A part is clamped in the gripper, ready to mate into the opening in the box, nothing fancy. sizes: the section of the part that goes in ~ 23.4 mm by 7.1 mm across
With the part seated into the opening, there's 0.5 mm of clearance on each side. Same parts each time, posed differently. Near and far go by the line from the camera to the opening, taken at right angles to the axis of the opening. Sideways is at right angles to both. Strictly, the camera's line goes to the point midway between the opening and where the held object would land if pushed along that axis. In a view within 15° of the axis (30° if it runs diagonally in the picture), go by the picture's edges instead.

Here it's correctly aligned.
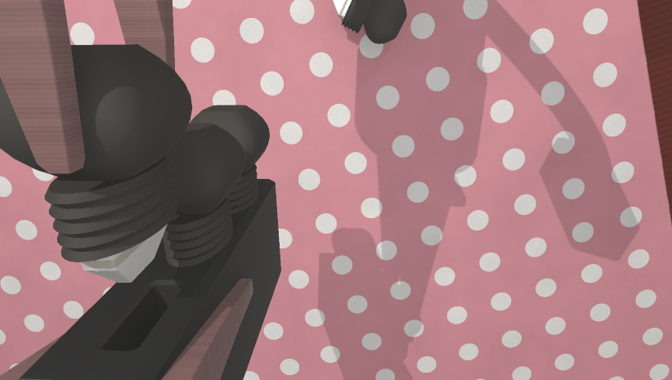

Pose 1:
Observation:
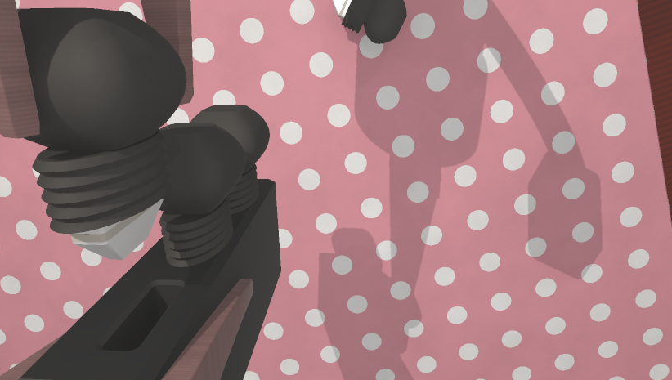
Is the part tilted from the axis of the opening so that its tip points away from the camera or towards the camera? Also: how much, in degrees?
0 degrees
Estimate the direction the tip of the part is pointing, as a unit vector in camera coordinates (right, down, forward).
[0.01, 0.93, 0.36]

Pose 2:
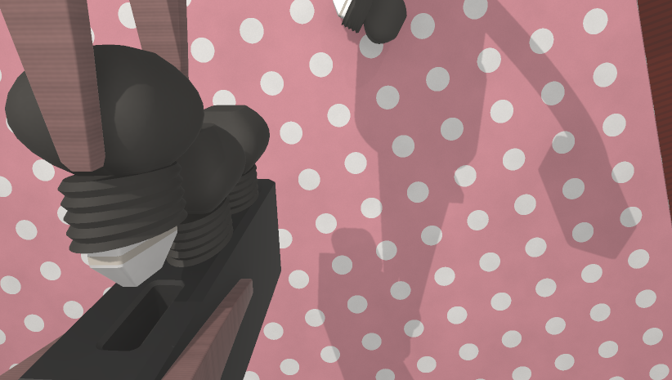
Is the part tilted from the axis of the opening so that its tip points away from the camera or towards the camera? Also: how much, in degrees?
towards, 9 degrees
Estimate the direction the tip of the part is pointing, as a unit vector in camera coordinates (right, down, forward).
[0.04, 0.98, 0.21]

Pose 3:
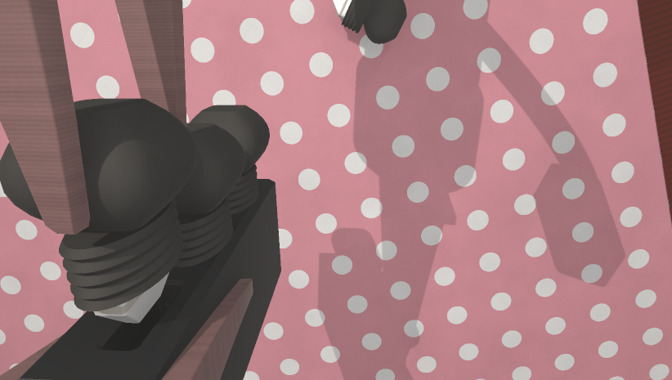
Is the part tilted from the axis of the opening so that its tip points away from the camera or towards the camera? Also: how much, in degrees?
0 degrees
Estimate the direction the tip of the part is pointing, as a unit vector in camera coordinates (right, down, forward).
[0.01, 0.93, 0.37]

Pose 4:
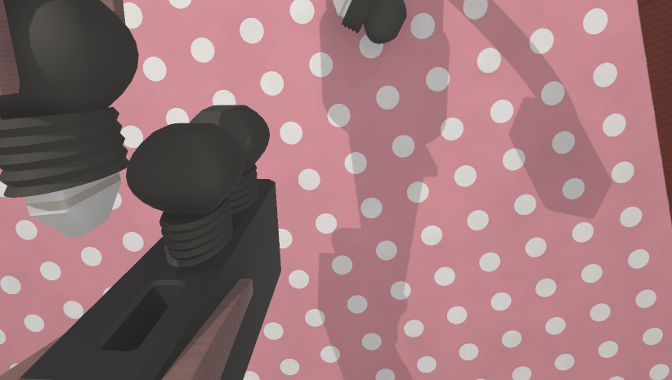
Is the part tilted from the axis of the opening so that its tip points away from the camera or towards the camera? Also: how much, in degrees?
towards, 7 degrees
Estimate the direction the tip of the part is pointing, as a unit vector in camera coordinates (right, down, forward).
[0.08, 0.96, 0.28]

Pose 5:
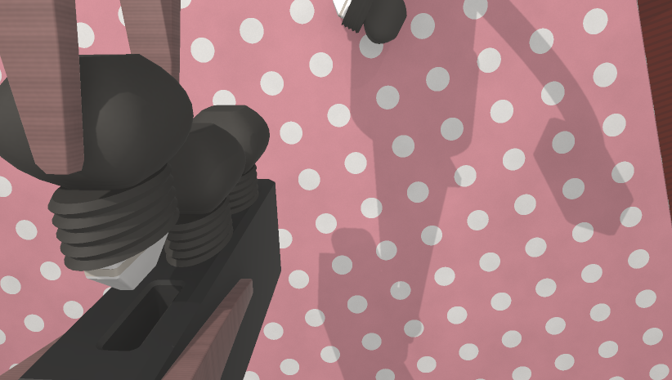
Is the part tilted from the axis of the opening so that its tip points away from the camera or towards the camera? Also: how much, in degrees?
0 degrees
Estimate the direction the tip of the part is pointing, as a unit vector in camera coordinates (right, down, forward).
[0.01, 0.93, 0.36]

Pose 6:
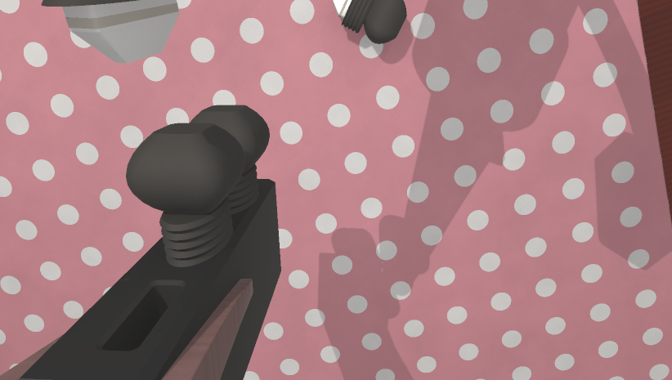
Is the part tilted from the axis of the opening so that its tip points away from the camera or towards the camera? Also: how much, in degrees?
away, 9 degrees
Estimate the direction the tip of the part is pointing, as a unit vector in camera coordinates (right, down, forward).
[0.01, 0.85, 0.53]

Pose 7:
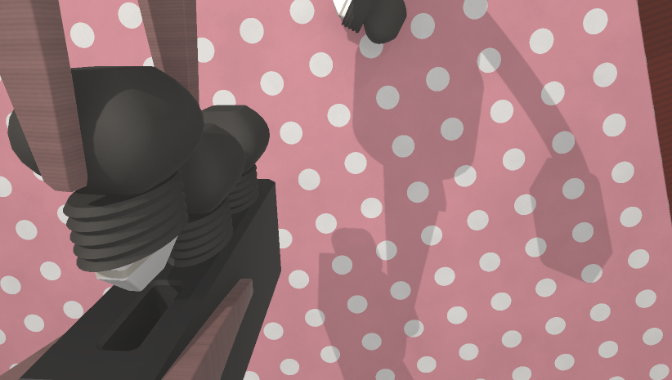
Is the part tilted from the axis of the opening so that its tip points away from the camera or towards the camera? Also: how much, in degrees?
0 degrees
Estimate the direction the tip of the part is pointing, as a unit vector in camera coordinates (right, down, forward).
[0.00, 0.94, 0.35]
